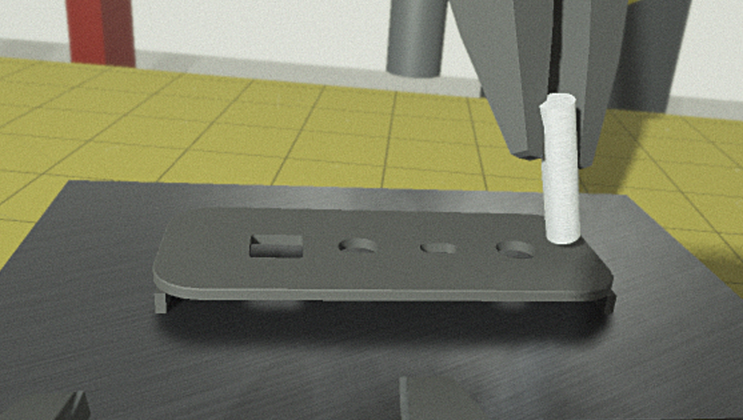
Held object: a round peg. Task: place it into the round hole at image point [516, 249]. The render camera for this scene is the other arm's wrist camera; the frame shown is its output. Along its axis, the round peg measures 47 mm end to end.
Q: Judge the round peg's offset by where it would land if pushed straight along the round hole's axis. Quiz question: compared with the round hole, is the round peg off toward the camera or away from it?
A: Toward it
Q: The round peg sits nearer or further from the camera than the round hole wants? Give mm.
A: Nearer, 3 mm.
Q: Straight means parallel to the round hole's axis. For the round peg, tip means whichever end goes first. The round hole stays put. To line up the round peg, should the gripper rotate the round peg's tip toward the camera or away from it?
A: Rotate the tip 13° toward the camera.
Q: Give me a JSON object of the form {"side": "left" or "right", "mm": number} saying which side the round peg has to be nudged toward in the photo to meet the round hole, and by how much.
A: {"side": "left", "mm": 14}
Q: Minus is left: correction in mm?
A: -14 mm
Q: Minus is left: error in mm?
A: 14 mm
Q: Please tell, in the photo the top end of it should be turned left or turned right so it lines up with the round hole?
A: right
